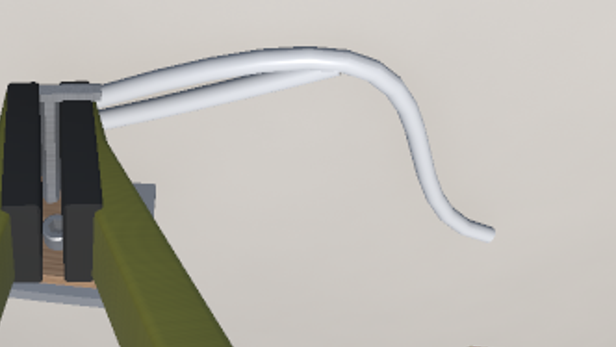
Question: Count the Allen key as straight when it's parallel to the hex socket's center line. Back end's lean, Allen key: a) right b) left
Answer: a

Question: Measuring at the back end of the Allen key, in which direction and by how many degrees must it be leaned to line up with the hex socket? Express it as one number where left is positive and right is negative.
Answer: +6°

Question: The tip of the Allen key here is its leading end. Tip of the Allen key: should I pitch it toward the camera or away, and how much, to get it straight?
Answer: Away, 13°

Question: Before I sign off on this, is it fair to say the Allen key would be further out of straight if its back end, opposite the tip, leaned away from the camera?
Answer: Yes

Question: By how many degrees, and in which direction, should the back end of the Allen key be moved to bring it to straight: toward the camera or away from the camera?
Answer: 13°, toward the camera
